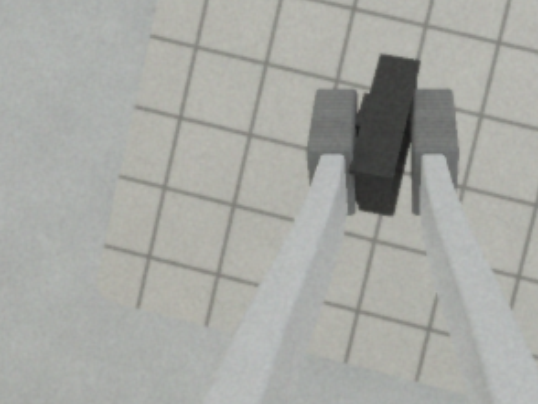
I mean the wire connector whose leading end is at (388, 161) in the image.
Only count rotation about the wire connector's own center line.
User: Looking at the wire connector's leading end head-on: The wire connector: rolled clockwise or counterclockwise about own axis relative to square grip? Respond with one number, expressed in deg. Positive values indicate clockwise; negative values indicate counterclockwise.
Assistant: -12
